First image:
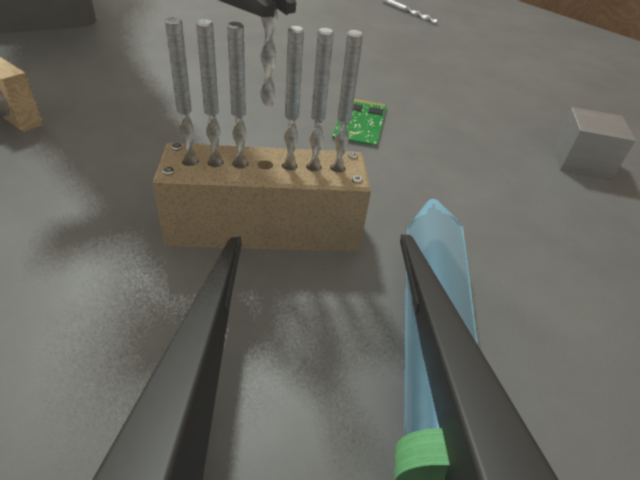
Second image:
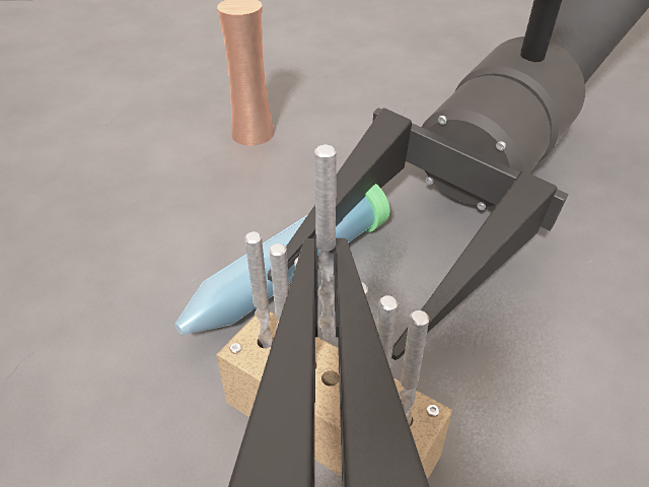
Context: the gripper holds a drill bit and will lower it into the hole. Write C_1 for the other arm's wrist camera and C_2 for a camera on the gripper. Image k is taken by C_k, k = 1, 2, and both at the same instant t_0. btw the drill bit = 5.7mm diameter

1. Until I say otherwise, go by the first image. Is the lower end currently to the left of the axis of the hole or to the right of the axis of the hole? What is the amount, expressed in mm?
Right, 0.8 mm
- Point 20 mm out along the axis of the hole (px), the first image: [265, 122]
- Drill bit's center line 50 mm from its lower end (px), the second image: [325, 223]
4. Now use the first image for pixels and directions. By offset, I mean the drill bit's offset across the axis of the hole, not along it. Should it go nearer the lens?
Yes
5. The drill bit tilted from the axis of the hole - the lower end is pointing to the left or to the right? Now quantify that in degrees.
0°
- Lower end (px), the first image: [267, 104]
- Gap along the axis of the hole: 26.9 mm
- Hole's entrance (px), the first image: [265, 164]
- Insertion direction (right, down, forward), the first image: [-0.08, 0.74, 0.67]
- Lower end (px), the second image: [326, 335]
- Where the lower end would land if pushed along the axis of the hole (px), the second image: [326, 380]
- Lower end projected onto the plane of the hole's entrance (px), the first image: [266, 162]
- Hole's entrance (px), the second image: [330, 378]
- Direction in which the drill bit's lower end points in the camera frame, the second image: [0.01, 0.74, 0.67]
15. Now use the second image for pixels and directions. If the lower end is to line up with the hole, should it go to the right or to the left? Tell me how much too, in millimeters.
Right, 1.4 mm
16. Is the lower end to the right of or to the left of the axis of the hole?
Left
